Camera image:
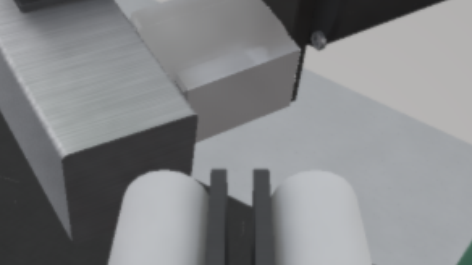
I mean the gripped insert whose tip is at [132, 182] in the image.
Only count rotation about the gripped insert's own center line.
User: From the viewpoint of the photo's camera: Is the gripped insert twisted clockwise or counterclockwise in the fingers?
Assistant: clockwise

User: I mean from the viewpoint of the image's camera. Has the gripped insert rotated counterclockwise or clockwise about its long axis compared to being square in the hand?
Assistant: clockwise
